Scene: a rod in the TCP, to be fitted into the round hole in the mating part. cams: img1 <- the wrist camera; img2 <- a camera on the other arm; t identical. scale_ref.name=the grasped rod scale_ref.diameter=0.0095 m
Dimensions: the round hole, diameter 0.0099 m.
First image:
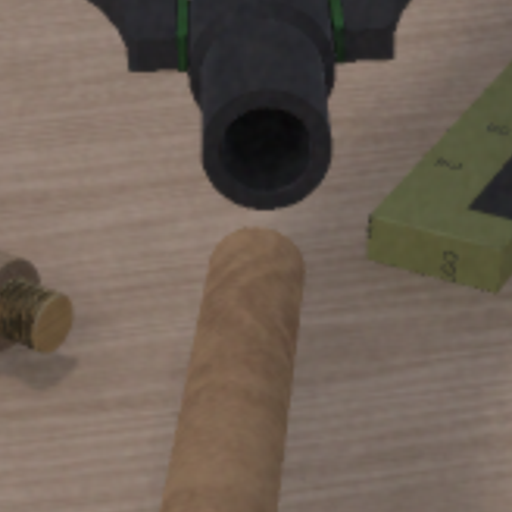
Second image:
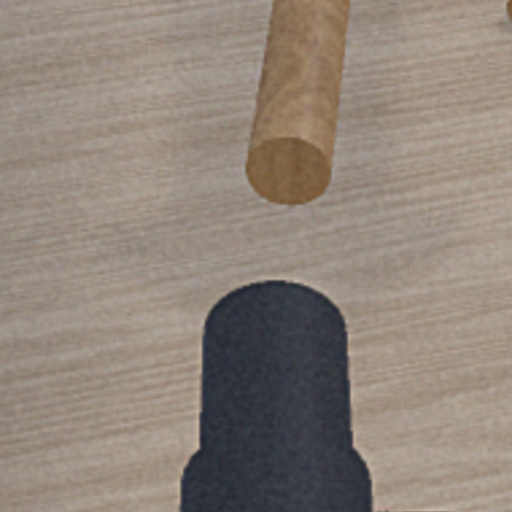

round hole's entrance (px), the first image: (266,151)
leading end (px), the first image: (256,270)
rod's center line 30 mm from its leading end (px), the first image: (230,440)
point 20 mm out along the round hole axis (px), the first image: (271,240)
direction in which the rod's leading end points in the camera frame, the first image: [0.12, -0.58, 0.81]
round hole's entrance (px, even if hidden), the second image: (274,335)
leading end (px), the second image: (288,171)
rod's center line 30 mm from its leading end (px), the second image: (309,20)
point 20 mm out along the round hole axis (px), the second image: (273,210)
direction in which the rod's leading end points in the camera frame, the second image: [-0.09, 0.72, -0.69]
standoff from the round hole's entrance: 26.4 mm
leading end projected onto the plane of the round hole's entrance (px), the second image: (291,333)
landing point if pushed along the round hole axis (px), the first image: (251,149)

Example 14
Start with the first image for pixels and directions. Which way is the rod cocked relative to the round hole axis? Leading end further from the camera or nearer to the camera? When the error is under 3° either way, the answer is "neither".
neither

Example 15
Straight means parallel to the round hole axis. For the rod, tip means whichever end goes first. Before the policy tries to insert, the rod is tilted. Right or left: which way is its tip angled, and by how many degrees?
Right, 6 degrees

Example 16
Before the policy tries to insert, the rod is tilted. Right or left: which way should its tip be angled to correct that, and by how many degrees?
Left, 6 degrees

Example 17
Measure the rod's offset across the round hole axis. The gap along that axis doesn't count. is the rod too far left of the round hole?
yes

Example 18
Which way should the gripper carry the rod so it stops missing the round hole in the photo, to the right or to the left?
It should carry it to the right.

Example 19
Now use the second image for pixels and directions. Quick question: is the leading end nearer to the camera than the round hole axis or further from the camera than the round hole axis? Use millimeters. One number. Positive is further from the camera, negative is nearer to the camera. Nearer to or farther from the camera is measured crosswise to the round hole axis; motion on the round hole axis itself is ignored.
-0.3

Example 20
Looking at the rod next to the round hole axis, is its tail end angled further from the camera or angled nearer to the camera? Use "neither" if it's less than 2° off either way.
neither

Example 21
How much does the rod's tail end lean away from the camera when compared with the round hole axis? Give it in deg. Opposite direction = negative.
-1
